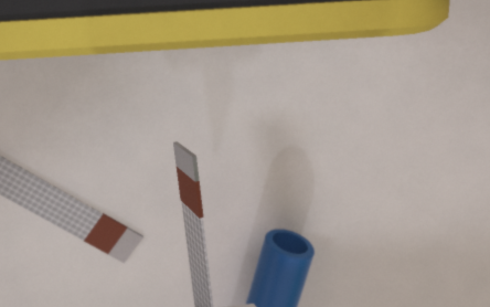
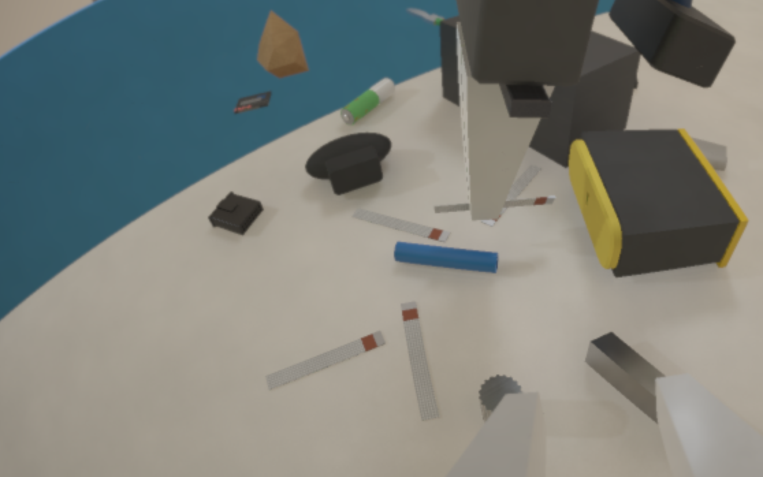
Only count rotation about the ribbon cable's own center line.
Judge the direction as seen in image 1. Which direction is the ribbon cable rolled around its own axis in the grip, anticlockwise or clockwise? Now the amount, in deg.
Anticlockwise, 21°

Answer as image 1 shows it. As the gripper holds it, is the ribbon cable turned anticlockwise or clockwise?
Anticlockwise

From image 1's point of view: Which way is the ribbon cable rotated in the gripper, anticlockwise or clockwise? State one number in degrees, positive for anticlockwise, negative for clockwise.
21
